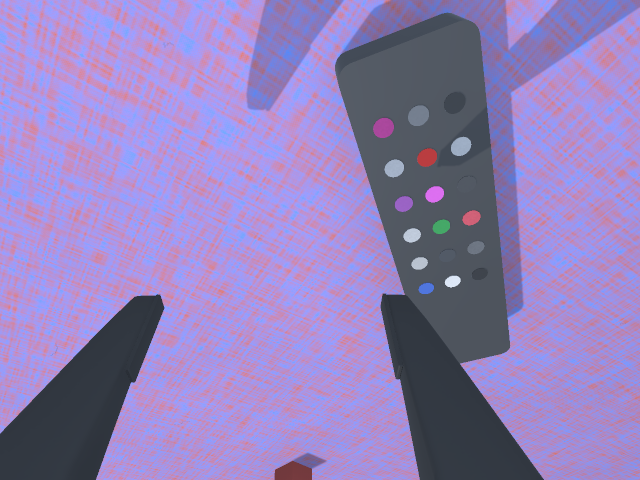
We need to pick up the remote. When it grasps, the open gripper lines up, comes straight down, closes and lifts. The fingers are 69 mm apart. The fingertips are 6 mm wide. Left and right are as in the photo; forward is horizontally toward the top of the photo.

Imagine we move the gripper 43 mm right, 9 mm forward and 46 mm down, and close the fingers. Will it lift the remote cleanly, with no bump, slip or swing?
No

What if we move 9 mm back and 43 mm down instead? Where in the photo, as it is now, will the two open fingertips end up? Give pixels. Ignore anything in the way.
(198, 241) and (363, 241)
